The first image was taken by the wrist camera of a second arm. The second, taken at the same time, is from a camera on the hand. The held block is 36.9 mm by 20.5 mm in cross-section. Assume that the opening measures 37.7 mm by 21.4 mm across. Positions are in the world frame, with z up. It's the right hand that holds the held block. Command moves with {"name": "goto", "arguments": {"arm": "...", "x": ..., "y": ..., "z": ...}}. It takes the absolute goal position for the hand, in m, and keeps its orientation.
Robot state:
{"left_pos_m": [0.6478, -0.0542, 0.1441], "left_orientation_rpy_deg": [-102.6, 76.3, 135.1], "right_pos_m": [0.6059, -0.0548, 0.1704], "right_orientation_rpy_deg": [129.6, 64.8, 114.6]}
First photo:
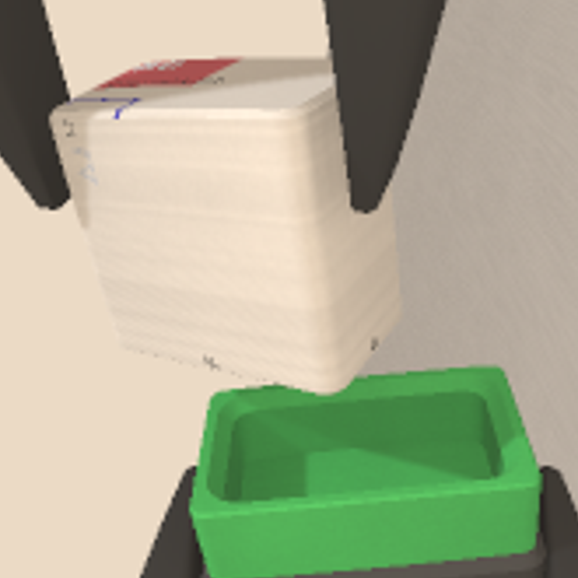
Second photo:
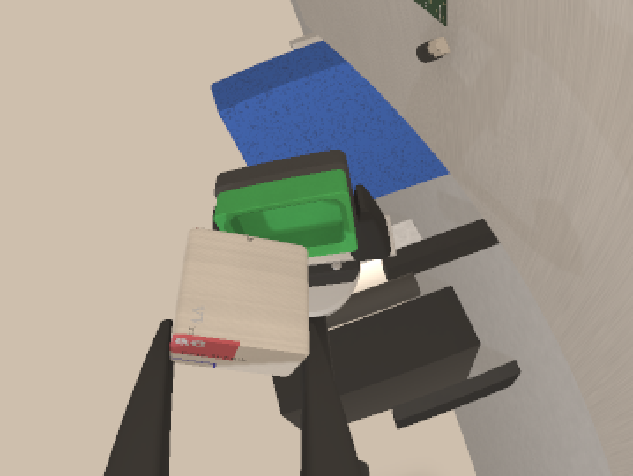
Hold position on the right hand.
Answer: {"name": "goto", "arguments": {"arm": "right", "x": 0.6059, "y": -0.0548, "z": 0.1704}}
